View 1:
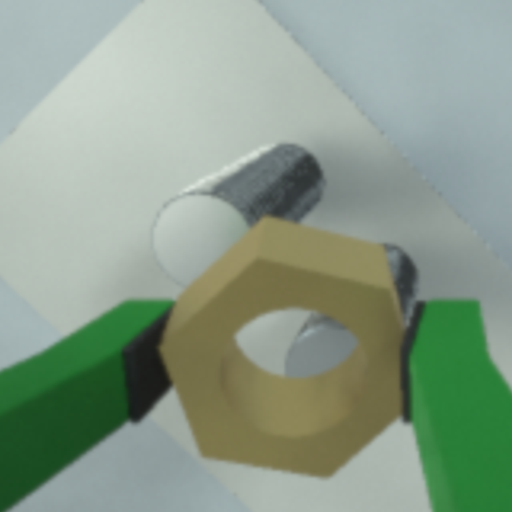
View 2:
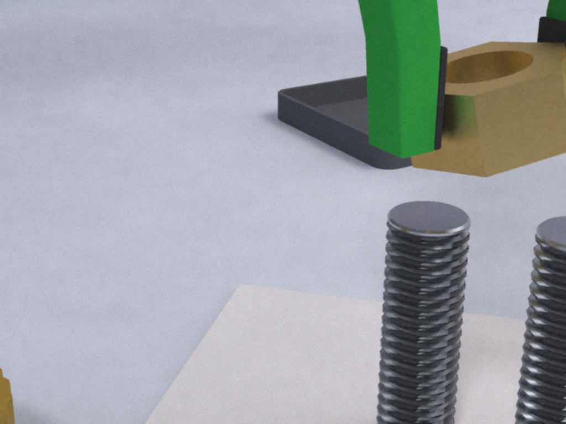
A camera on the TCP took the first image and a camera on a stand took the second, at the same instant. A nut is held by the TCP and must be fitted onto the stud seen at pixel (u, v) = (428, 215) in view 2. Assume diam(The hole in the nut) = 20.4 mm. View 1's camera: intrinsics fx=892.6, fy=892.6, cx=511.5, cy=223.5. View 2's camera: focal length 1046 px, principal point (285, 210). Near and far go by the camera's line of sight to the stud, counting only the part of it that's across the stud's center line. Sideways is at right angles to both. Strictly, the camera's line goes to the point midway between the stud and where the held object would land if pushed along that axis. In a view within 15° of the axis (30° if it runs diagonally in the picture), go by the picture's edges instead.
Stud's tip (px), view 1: (334, 373)
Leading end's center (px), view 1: (298, 321)
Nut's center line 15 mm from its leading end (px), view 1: (295, 367)
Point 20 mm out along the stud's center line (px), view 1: (311, 420)
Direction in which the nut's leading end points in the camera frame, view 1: [-0.18, -0.34, 0.92]
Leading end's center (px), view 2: (494, 143)
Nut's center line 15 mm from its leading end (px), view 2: (484, 75)
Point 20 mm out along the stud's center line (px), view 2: (434, 133)
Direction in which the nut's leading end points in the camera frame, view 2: [0.21, 0.90, 0.37]
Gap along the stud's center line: 2.29 cm
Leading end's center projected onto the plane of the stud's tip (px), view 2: (485, 242)
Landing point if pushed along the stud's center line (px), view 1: (327, 279)

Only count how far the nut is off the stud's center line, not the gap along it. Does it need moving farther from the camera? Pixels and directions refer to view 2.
Yes.

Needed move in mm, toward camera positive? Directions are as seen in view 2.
-13.2 mm

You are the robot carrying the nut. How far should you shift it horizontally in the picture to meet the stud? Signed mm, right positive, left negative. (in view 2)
-13.0 mm

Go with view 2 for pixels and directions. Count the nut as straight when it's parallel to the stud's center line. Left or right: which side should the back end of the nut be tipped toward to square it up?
Right

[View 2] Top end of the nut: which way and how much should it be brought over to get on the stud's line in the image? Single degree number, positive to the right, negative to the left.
12.7°
